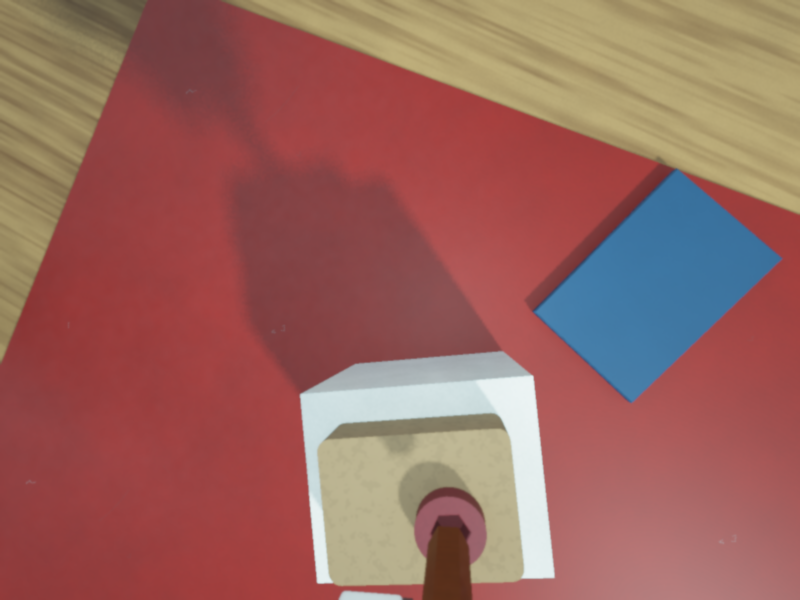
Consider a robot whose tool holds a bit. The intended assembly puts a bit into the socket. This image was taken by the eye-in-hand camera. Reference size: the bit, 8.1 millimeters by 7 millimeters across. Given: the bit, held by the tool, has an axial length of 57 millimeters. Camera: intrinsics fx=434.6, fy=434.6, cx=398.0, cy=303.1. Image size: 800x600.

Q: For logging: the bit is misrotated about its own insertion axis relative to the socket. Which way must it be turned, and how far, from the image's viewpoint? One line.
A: counterclockwise 6 degrees
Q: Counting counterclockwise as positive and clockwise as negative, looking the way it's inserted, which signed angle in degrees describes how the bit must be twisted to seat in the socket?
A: 6°
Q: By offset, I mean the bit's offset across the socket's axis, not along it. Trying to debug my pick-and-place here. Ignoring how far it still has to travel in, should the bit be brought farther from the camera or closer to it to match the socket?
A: Farther
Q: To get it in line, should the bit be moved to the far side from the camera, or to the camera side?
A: To the far side from the camera, 2 mm.
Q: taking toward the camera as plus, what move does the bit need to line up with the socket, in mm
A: -2 mm
